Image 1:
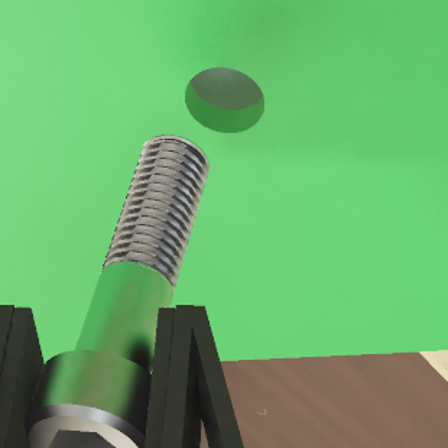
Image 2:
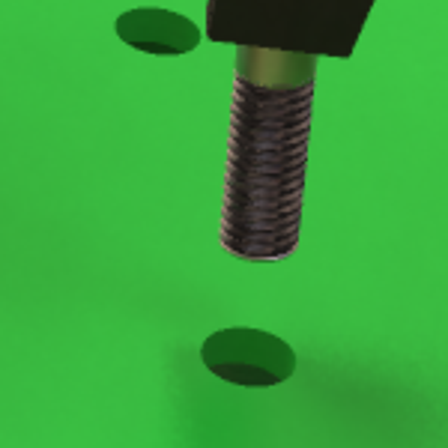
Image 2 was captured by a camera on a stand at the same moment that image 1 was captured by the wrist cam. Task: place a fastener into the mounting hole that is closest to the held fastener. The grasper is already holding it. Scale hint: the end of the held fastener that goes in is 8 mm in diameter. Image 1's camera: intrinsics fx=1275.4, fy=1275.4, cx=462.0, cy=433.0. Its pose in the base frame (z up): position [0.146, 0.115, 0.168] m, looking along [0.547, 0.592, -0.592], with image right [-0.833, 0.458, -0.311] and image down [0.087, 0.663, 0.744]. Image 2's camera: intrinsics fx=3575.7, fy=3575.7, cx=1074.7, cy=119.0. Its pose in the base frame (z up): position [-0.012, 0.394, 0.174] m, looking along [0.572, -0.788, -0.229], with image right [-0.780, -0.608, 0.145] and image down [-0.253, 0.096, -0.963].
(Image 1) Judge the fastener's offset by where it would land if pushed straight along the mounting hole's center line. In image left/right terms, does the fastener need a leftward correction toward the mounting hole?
No
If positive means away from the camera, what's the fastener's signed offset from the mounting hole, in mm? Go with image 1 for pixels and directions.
+1.4 mm
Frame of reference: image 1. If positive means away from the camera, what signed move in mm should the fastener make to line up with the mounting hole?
-1.4 mm
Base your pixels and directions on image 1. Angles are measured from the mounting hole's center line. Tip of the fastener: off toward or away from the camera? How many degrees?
Toward, 5.2°
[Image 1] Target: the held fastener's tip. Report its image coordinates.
[176, 159]
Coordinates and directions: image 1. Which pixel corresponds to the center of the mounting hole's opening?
[224, 101]
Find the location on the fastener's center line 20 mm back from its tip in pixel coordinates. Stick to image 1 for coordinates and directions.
[135, 289]
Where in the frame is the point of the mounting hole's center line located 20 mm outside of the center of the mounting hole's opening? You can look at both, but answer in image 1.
[209, 212]
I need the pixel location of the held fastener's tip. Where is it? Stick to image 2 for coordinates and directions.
[258, 244]
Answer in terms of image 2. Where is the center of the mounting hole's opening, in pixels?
[248, 356]
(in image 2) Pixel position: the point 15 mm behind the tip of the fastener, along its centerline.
[271, 111]
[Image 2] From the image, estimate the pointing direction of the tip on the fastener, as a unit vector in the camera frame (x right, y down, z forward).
[-0.19, 0.88, 0.45]
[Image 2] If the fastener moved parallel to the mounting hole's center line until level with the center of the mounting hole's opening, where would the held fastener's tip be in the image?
[241, 327]
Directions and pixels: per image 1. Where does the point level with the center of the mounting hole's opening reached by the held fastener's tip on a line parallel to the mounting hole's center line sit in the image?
[185, 102]
